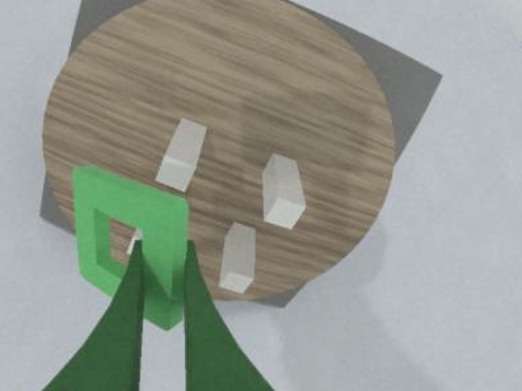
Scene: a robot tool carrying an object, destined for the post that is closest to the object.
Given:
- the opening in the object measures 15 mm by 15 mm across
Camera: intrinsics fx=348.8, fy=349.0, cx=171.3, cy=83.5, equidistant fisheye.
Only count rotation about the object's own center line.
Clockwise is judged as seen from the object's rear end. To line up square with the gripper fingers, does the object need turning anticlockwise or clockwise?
Anticlockwise
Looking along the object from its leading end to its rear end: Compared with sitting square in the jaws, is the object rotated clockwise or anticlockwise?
Anticlockwise
